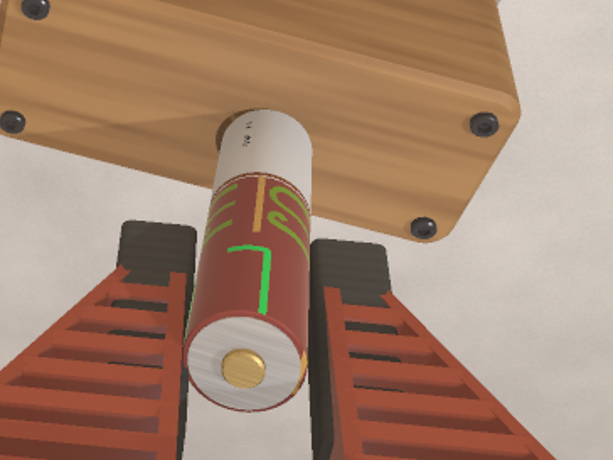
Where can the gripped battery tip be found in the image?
(266, 149)
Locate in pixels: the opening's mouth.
(261, 143)
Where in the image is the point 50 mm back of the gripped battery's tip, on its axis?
(243, 364)
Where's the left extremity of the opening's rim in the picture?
(215, 139)
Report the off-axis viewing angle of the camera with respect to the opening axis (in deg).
44°
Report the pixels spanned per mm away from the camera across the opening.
4.6
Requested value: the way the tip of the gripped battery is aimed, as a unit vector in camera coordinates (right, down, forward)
[0.14, -0.35, 0.93]
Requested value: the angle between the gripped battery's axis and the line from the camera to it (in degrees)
29°
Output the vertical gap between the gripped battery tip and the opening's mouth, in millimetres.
2 mm
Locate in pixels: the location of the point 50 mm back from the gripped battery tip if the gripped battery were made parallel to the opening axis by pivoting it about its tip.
(248, 443)
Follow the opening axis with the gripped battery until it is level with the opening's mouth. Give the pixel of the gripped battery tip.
(267, 141)
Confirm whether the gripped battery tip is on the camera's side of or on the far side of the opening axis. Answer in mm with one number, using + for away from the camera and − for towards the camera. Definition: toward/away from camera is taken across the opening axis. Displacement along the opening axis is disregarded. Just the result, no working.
-1
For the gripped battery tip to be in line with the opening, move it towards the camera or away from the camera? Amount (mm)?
away, 1 mm
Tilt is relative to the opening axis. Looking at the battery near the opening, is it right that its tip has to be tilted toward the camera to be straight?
Yes
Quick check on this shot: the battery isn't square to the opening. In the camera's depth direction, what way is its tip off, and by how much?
Away from the camera, 15°
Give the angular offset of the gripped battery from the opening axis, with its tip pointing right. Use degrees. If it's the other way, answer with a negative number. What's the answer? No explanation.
1
